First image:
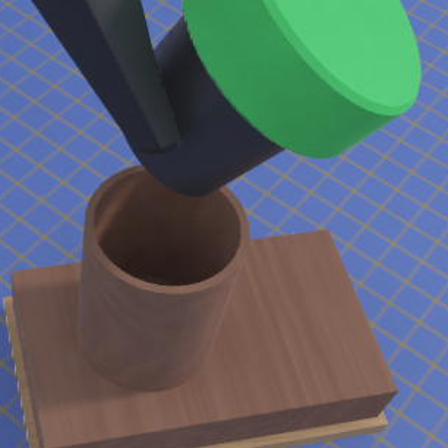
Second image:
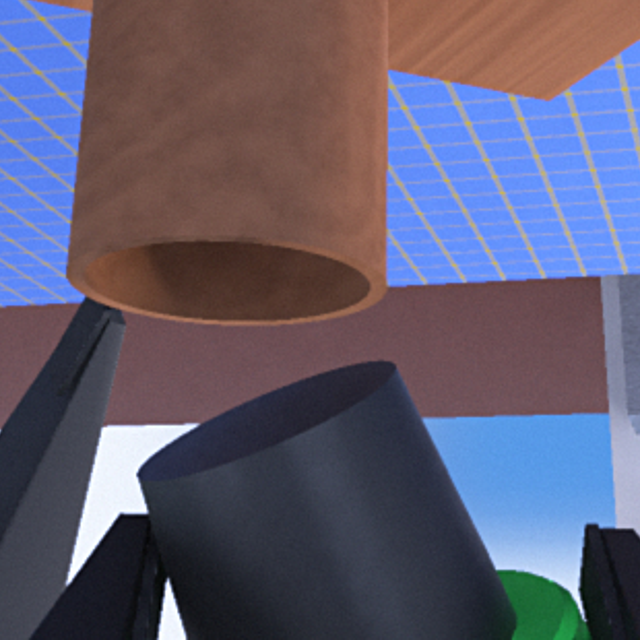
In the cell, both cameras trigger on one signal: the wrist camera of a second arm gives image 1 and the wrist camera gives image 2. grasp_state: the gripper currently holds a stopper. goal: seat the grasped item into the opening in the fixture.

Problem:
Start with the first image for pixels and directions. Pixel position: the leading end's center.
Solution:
[173, 135]
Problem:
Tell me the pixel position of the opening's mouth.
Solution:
[167, 224]
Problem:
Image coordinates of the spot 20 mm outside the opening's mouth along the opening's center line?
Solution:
[181, 156]
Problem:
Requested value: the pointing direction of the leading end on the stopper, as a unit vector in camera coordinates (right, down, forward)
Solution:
[-0.57, 0.34, 0.75]
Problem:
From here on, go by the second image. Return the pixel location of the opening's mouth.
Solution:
[227, 284]
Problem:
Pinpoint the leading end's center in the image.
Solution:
[266, 418]
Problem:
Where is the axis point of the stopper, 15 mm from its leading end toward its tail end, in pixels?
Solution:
[324, 563]
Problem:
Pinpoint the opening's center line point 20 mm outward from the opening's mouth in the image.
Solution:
[217, 477]
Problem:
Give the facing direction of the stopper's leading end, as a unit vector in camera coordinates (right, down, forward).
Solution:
[-0.37, -0.93, 0.06]
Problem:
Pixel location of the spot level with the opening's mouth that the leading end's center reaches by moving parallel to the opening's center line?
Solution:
[272, 263]
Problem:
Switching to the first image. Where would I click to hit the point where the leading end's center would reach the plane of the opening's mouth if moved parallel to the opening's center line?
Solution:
[163, 188]
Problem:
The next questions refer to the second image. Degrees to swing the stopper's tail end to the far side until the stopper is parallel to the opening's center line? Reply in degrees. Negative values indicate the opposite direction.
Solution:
-21.7
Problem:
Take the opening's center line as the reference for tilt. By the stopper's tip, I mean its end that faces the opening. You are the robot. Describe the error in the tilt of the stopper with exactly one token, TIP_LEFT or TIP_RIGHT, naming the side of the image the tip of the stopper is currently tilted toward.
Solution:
TIP_LEFT
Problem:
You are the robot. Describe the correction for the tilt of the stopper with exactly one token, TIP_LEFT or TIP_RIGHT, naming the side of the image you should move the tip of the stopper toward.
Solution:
TIP_RIGHT
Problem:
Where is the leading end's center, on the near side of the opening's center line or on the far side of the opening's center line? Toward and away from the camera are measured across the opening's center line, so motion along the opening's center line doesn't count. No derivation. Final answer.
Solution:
near side
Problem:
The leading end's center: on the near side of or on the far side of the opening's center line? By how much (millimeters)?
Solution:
8.7 mm to the near side
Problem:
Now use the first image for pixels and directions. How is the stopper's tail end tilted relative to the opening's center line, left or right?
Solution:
right
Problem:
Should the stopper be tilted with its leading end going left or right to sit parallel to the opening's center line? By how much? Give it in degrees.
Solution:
32.1° right
